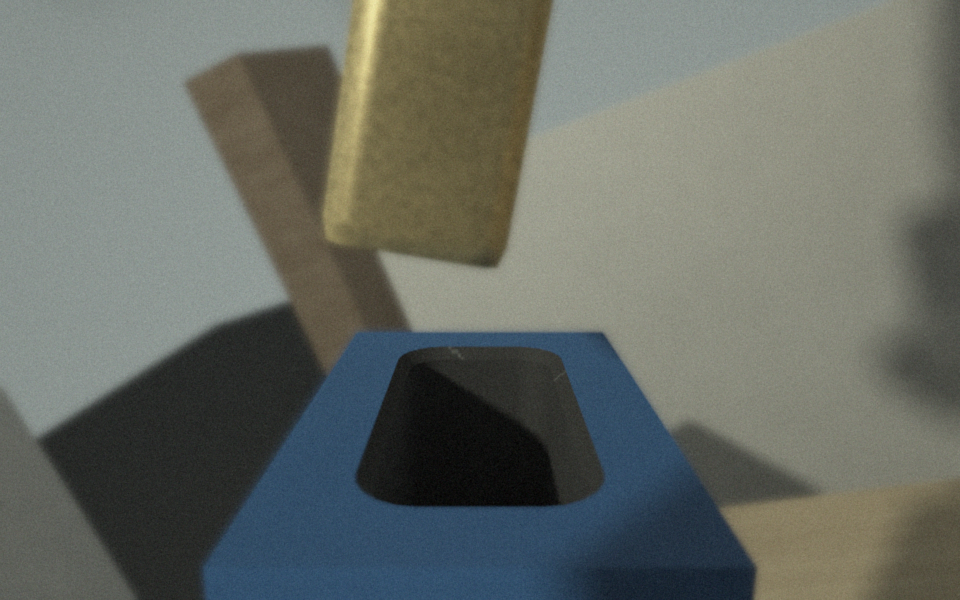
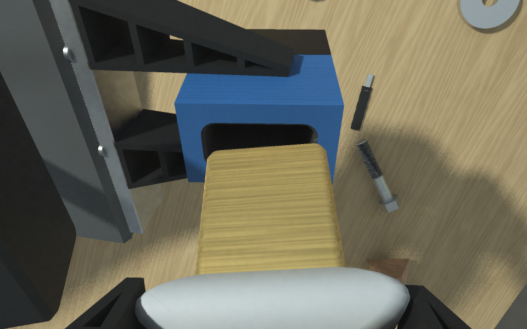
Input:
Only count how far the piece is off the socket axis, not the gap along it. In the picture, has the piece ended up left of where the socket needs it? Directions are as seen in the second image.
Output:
No

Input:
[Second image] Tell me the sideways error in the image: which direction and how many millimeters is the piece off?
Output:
Right, 2.2 mm

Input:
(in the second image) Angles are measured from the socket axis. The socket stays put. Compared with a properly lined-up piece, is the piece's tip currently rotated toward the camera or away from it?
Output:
The tip is rotated 10° toward the camera.

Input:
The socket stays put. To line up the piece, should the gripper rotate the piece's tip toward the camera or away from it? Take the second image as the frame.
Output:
Rotate the tip 10° away from the camera.

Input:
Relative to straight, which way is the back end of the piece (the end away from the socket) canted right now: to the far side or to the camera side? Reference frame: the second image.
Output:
Far side

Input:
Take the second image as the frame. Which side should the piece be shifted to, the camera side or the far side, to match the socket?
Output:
The far side, 5.1 mm.

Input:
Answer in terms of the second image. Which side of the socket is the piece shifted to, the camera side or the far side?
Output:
The camera side, 5.1 mm.

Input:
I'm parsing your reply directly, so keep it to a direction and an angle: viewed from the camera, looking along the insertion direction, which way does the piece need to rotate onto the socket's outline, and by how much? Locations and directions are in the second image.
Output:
clockwise 5°

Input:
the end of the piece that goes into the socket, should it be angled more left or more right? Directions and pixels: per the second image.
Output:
right

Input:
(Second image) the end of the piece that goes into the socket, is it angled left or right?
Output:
left

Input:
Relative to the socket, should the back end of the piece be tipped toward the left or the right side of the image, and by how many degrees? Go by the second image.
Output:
Toward the left side, 3 degrees
